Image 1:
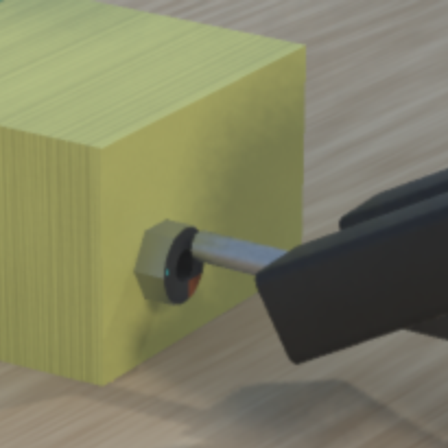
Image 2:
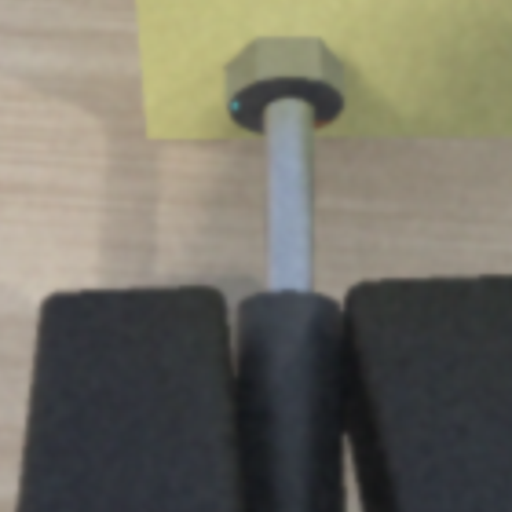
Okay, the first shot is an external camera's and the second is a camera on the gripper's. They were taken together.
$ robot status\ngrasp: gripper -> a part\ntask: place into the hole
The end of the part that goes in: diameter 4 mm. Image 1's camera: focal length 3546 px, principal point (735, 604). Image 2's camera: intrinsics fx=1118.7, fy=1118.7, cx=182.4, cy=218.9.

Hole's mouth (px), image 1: (184, 265)
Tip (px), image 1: (196, 244)
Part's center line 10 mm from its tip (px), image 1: (264, 261)
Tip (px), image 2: (289, 105)
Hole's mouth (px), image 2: (285, 107)
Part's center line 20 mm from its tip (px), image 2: (289, 333)
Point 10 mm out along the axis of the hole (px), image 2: (290, 212)
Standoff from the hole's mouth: 2 mm
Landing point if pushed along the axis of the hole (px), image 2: (288, 87)
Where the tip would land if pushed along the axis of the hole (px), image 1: (184, 241)
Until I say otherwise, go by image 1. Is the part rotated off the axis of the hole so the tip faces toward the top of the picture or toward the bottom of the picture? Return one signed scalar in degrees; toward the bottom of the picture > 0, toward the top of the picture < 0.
-1
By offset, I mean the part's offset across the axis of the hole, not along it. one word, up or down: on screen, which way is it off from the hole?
up
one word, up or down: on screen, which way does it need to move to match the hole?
down
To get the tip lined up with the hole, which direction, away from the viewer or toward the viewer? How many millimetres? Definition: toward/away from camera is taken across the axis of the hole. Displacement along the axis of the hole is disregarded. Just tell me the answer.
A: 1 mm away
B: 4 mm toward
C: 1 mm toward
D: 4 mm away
A
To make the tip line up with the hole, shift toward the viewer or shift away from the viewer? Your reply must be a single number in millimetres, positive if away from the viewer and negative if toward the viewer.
1
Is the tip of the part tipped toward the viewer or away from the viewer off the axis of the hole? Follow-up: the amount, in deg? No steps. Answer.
Away, 2°
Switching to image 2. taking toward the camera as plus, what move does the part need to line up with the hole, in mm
-3 mm
